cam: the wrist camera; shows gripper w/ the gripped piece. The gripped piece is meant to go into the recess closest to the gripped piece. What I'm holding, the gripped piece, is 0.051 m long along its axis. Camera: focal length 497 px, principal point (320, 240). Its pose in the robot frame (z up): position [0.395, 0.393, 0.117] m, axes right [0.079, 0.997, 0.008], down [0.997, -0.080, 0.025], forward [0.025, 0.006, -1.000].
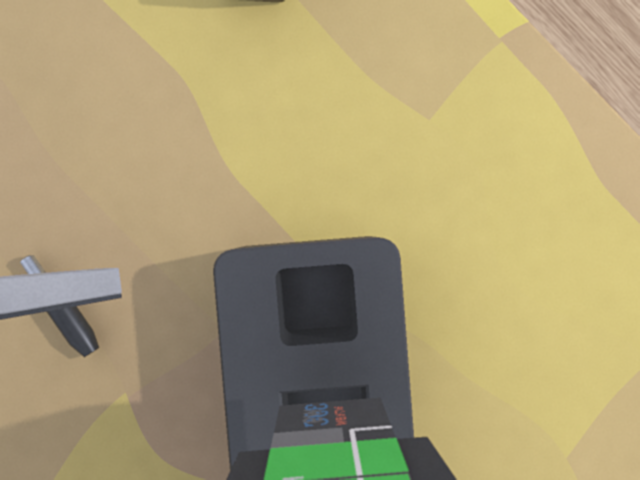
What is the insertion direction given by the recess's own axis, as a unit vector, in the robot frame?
[0.00, 0.00, -1.00]
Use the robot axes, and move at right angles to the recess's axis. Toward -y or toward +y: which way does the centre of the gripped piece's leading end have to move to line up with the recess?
-y
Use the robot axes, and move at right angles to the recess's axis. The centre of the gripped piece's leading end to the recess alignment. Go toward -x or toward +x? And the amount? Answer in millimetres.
8.6 mm +x
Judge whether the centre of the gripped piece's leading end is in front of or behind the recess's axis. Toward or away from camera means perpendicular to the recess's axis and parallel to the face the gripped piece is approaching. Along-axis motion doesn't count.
In front
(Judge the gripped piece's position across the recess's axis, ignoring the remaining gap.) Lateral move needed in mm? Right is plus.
-1.7 mm
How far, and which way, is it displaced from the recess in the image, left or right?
1.7 mm right
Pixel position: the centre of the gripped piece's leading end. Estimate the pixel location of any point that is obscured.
(333, 450)
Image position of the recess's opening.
(327, 432)
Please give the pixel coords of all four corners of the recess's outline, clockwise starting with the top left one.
(281, 394), (366, 387), (372, 471), (288, 478)
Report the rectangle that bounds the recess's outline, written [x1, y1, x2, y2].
[281, 387, 372, 478]
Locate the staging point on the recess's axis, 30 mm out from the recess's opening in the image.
(329, 478)
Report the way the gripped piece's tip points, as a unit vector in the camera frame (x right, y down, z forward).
[-0.01, -0.02, 1.00]
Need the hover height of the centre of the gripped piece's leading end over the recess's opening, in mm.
32.0
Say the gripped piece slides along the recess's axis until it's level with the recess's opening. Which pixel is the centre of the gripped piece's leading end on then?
(330, 407)
